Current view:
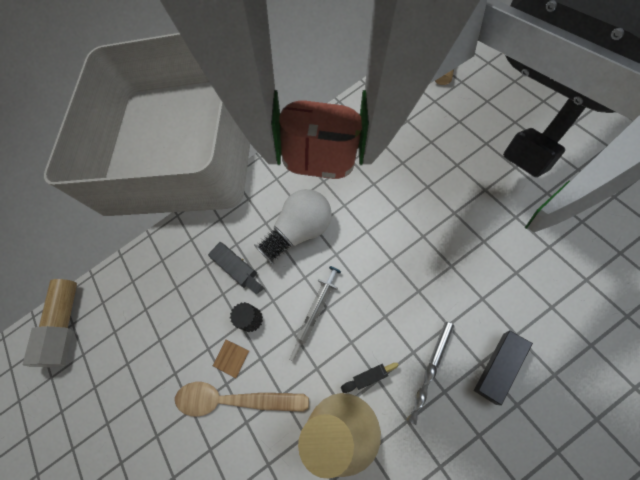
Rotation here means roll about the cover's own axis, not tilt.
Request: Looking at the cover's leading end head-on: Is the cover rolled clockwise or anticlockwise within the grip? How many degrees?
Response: 7° anticlockwise

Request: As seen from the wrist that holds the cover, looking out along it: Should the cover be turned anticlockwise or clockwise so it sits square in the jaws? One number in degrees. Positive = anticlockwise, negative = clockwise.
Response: 7

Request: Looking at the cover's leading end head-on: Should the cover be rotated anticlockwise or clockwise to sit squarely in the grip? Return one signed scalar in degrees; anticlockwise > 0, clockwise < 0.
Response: -7
